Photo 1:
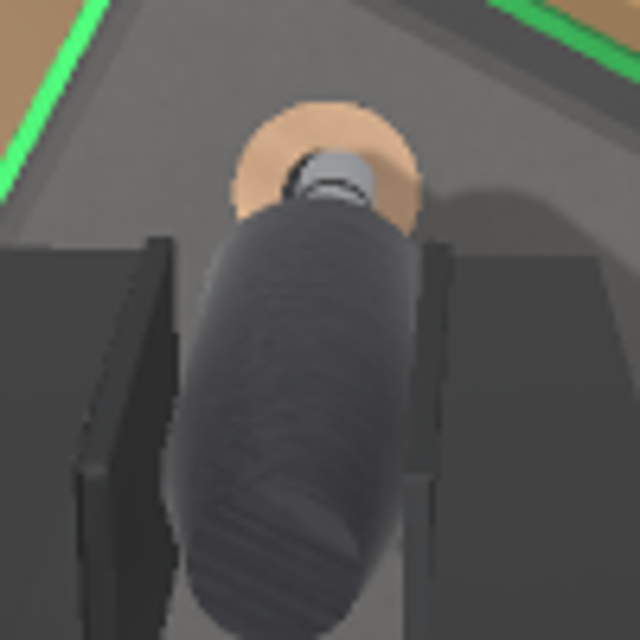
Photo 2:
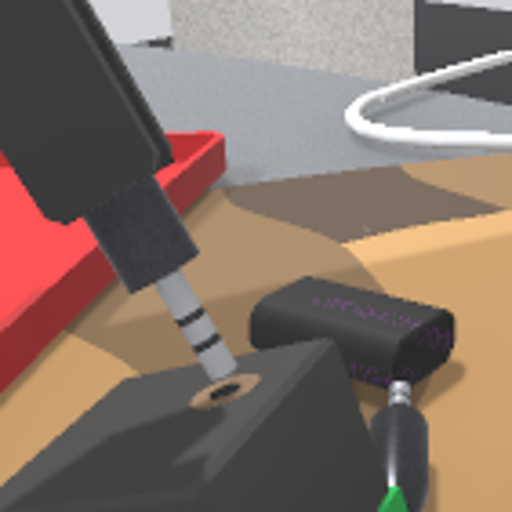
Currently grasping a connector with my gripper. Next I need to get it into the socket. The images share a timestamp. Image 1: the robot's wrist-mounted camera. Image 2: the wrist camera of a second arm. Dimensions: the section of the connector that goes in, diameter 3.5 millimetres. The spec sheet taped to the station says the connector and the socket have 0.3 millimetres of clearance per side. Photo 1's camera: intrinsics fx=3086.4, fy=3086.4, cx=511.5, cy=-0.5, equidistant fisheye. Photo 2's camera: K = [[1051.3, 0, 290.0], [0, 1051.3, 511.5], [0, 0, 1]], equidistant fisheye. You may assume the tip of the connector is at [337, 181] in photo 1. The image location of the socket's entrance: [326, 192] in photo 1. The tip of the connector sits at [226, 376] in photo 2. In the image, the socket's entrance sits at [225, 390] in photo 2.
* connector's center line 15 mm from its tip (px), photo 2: [160, 265]
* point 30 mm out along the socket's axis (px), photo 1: [343, 359]
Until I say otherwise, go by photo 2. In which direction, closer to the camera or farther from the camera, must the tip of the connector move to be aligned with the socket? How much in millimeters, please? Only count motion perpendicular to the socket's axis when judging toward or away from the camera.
0.6 mm farther
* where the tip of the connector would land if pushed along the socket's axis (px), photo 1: [337, 173]
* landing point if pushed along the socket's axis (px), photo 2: [232, 389]
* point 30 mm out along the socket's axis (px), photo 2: [126, 152]
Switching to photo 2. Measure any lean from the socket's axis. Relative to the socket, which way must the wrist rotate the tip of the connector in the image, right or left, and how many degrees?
Left, 8 degrees
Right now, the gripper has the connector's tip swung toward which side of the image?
Right
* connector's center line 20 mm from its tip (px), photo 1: [308, 359]
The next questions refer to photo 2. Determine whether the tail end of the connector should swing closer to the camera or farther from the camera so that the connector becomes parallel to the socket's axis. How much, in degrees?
6° closer
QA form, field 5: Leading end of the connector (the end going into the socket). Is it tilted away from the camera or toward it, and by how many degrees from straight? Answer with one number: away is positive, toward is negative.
-6°
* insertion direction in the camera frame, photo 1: [-0.08, -0.15, 0.99]
